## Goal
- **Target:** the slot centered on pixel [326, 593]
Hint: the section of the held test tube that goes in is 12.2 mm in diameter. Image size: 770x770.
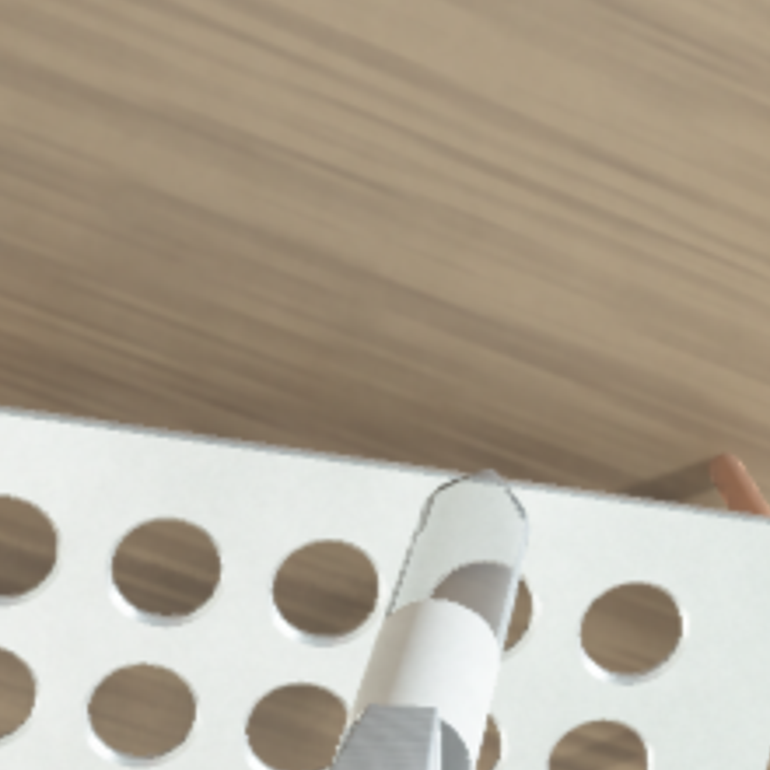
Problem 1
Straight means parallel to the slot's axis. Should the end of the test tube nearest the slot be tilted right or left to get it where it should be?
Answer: left
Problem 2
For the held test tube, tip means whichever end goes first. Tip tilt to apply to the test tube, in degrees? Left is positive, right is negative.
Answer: +15.5°
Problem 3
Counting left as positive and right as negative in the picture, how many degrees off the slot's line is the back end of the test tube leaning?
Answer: 15.5°
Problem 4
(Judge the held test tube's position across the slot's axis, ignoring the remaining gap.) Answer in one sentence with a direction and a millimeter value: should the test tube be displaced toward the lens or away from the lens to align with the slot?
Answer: It should be displaced 20.9 mm away from the lens.
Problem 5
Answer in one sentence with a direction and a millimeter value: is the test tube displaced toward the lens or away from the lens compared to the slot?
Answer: It is displaced 20.9 mm toward the lens.
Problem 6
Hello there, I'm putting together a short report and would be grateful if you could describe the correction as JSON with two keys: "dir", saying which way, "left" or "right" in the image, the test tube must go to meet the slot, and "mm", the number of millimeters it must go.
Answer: {"dir": "left", "mm": 21.7}
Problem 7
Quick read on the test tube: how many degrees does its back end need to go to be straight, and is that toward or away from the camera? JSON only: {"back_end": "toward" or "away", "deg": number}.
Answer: {"back_end": "toward", "deg": 2.6}
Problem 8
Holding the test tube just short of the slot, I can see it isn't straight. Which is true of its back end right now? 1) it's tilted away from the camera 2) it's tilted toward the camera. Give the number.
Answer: 1
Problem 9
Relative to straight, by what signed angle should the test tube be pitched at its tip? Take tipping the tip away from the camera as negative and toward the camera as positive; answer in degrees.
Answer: -2.6°
